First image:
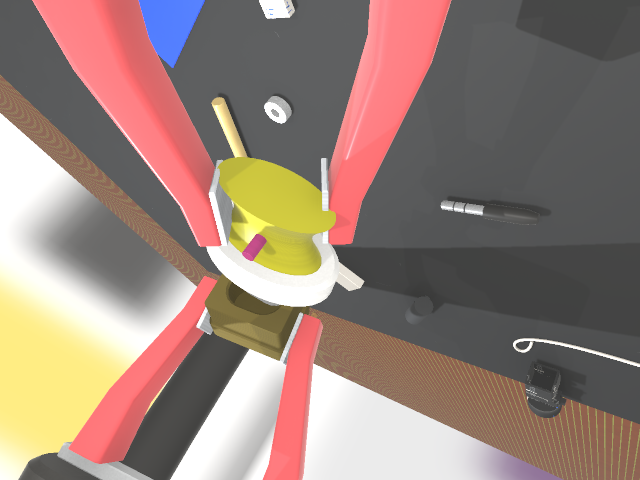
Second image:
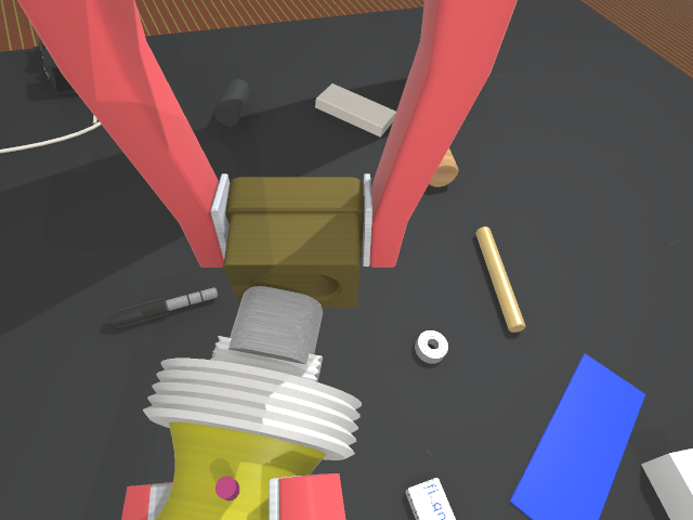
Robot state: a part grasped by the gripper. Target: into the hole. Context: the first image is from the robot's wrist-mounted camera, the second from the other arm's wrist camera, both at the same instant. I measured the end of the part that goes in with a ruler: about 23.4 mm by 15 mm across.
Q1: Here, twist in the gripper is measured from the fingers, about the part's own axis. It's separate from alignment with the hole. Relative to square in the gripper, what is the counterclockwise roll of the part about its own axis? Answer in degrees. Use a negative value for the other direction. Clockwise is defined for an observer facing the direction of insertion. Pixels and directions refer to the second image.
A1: -29
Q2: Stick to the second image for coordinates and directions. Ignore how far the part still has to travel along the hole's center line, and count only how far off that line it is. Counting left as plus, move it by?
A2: -3 mm
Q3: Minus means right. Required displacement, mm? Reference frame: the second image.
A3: -3 mm
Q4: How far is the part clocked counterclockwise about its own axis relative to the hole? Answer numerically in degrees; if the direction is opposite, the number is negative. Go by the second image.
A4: -6
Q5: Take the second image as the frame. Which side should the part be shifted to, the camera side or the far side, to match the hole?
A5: The camera side, 4 mm.
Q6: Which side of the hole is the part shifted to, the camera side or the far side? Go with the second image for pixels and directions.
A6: The far side, 4 mm.
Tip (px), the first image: (266, 285)
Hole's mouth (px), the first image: (255, 292)
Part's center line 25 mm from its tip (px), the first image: (269, 258)
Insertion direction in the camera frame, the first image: [0.00, 0.58, 0.81]
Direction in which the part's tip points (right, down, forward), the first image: [-0.14, 0.50, 0.85]
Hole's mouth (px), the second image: (295, 288)
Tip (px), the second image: (284, 300)
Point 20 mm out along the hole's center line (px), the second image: (291, 356)
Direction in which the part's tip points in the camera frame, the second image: [0.17, -0.84, 0.51]
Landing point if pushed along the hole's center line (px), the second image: (284, 294)
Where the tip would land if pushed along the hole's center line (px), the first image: (266, 287)
